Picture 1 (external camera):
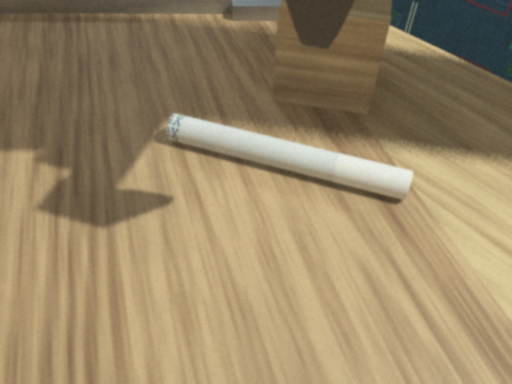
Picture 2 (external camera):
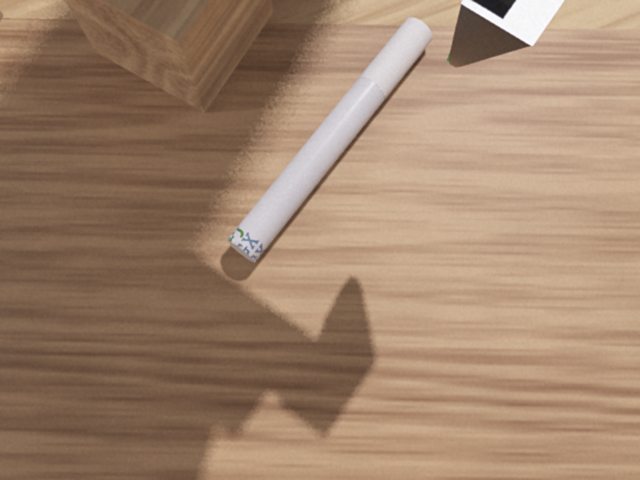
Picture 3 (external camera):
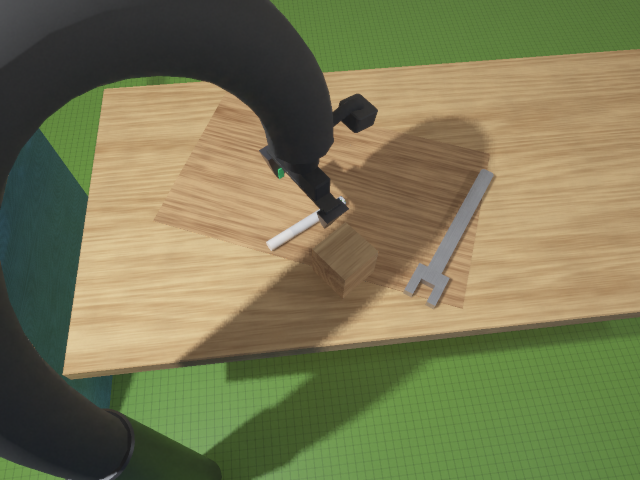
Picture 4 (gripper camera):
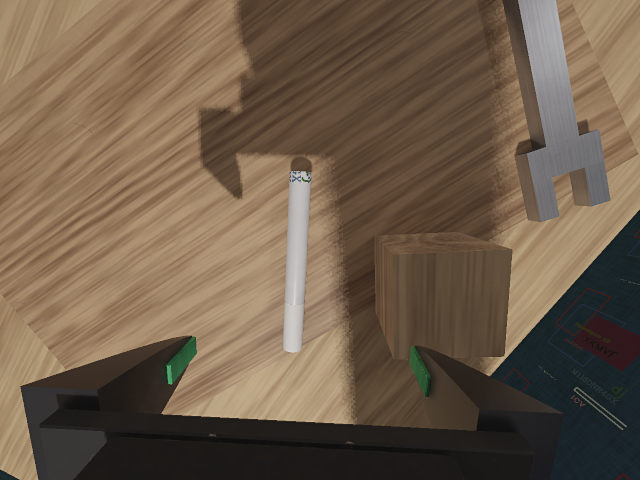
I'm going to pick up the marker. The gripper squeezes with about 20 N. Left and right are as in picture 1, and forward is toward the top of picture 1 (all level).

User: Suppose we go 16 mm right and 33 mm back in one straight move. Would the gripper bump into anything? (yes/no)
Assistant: no
